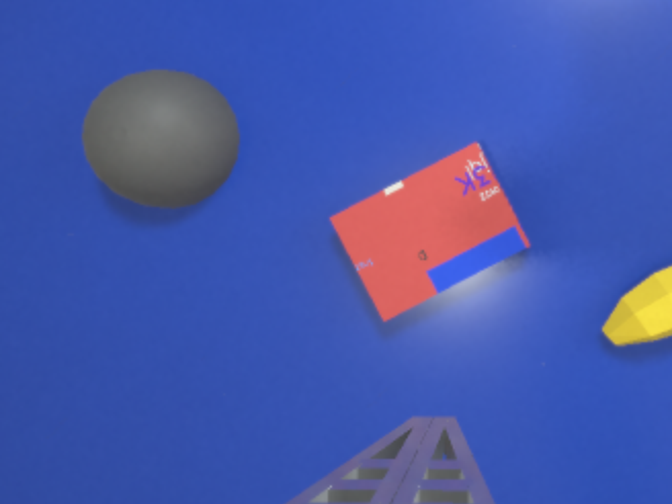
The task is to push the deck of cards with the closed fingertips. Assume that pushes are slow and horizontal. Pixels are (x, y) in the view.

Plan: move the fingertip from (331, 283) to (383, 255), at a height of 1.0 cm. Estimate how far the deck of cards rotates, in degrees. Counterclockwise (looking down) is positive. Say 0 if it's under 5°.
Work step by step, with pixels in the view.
In the view, it goes mostly right.
The center of mass is at (432, 230).
The push's line passes through the center of mass.
Pushing right, through the center of mass, slides it with almost no turn.
Answer: 0
